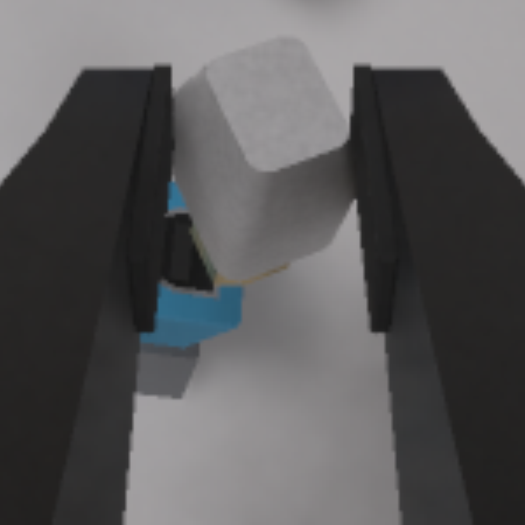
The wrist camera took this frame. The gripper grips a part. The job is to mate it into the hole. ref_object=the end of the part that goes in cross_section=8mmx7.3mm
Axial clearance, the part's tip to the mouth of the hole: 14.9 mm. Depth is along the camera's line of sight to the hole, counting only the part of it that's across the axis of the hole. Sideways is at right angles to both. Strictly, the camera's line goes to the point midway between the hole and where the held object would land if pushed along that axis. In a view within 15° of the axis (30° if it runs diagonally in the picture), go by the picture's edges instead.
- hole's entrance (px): (184, 250)
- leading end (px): (236, 246)
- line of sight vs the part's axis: 21.8 degrees
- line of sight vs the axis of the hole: 23.5 degrees
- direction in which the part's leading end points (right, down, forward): [-0.12, 0.44, 0.89]
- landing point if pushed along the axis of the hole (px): (183, 275)

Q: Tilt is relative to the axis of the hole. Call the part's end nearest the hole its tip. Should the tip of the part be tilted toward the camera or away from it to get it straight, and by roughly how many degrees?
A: Toward the camera, 10.1°

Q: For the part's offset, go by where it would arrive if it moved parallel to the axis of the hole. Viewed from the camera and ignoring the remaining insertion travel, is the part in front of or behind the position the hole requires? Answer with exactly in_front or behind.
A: in_front

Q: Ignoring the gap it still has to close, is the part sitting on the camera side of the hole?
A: Yes

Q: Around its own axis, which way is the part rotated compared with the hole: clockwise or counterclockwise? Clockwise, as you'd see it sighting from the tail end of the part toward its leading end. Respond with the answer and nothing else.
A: counterclockwise

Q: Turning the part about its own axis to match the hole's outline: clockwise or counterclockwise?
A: clockwise

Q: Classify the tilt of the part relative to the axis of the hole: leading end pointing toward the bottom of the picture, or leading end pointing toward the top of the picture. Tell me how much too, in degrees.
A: 15.6 degrees down

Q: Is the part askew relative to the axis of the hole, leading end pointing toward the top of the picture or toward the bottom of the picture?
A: down
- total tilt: 18.5 degrees
